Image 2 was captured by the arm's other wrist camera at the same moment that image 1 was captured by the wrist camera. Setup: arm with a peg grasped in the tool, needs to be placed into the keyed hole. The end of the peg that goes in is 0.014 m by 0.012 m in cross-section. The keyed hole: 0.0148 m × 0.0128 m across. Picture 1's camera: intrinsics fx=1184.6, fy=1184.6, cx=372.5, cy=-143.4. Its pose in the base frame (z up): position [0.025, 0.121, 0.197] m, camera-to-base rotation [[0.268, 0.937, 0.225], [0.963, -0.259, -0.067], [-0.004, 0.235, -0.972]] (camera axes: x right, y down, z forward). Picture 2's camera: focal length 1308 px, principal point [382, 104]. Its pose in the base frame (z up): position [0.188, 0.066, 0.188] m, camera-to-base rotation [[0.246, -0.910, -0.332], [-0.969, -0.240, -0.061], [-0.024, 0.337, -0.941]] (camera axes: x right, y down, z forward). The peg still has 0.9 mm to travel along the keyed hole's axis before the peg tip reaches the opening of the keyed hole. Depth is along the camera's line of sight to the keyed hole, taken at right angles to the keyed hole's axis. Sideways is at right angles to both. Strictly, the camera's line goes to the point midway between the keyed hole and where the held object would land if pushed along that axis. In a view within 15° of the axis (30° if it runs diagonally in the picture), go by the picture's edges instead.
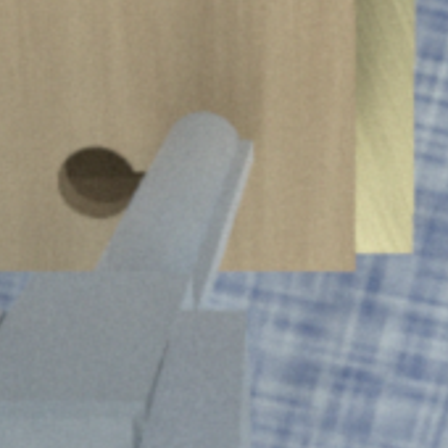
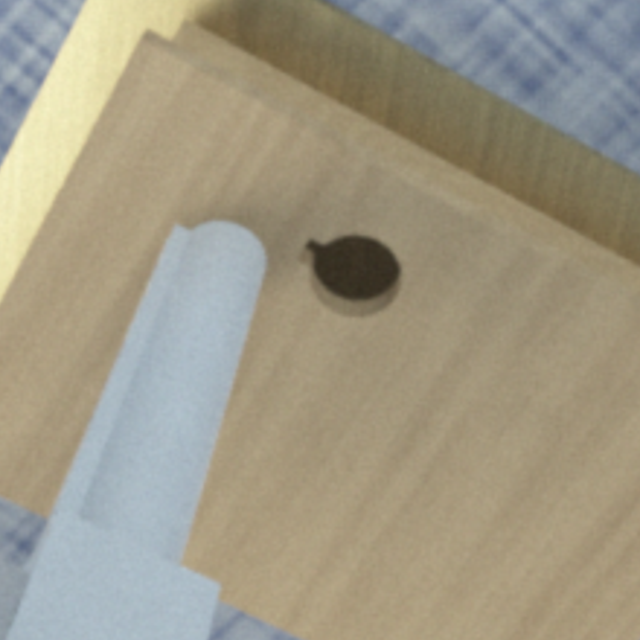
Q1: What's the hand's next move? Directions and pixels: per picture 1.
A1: Swing the peg's rear end 3.2° right and 6.6° away from the camera, pivoting on its tip. Move the peg 13.7 mm left and 12.4 mm away from the camera. Then slide it straight in.
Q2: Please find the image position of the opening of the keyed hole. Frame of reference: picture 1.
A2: [97, 182]
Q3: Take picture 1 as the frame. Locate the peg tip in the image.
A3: [203, 148]
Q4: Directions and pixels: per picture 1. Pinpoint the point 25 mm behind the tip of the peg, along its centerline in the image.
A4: [174, 213]
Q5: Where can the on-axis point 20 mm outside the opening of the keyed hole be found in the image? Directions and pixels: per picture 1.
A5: [65, 252]
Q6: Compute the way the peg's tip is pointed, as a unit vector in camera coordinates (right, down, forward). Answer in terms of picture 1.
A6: [0.01, -0.11, 0.99]
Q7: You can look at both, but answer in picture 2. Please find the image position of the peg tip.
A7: [222, 258]
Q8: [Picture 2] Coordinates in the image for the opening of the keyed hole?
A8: [355, 276]
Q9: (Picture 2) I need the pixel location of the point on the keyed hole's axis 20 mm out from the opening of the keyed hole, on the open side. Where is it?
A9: [348, 350]
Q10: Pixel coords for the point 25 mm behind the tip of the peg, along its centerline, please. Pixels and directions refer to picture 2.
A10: [183, 372]
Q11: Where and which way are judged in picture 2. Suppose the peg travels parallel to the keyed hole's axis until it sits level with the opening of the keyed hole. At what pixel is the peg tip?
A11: [223, 255]
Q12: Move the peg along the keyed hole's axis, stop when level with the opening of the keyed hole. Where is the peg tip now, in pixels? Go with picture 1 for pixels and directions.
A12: [203, 146]
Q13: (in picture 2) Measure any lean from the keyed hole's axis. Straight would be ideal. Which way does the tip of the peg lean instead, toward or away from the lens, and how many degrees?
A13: Toward the lens, 7.2°
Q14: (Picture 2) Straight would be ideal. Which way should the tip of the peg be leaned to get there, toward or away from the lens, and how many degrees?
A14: Away from the lens, 7.2°
